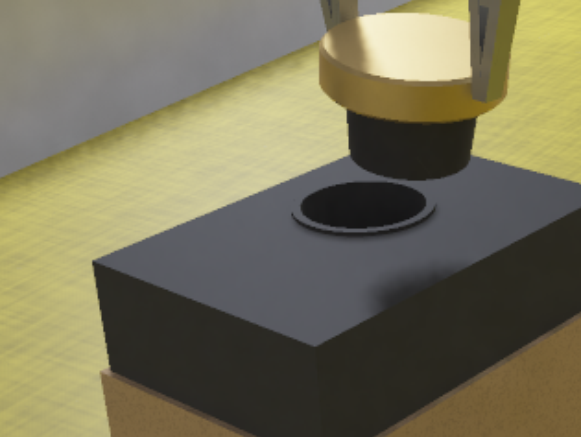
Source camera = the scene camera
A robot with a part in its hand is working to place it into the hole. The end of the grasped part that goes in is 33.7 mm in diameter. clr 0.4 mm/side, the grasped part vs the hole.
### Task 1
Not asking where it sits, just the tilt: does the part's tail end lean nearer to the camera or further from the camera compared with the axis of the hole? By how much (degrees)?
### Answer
nearer, 5.2°

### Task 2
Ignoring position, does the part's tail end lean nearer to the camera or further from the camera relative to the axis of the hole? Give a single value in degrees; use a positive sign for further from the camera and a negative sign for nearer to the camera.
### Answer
-5.2

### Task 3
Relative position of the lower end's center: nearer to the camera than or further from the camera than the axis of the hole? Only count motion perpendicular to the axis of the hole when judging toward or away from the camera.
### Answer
nearer

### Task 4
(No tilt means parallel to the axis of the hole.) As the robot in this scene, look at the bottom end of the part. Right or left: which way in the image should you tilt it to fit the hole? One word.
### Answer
right

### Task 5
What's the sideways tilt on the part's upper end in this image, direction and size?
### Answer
Right, 4.7°
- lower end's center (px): (409, 153)
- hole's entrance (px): (363, 203)
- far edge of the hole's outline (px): (363, 181)
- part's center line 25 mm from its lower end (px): (414, 59)
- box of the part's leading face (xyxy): [349, 128, 470, 180]
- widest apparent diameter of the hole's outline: 126 px
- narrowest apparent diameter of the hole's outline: 47 px
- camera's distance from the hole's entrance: 39.8 cm
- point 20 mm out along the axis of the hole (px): (359, 132)
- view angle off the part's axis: 65.4°
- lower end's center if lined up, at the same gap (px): (359, 136)
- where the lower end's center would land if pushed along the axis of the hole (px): (412, 223)
